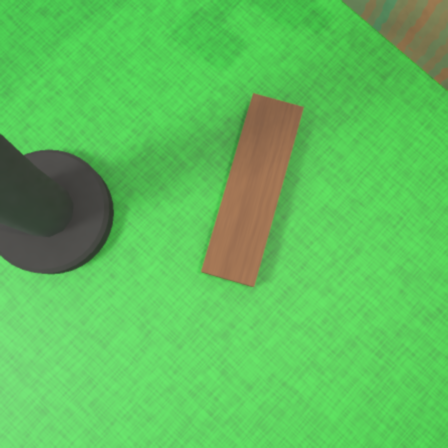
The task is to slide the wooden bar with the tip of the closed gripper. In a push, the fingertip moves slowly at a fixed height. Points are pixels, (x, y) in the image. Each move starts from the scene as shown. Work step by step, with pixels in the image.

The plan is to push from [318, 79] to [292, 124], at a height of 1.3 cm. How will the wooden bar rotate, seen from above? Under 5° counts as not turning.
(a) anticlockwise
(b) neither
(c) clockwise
Center of mass: [252, 190]
The line of the push goes through the center of mass.
That leaves almost no lever to turn it.
Answer: b

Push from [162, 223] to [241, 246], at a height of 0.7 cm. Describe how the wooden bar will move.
Center of mass: [252, 190]
Looking along the push, its line passes 4.2 cm right of the center of mass.
Pushing on the right turns it counterclockwise.
Answer: It slides, and turns counterclockwise by about 25° (seen from above).

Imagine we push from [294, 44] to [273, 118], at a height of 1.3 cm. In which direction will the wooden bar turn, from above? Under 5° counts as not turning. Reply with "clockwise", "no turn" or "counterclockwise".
Center of mass: [252, 190]
The line of the push goes through the center of mass.
That leaves almost no lever to turn it.
Answer: no turn
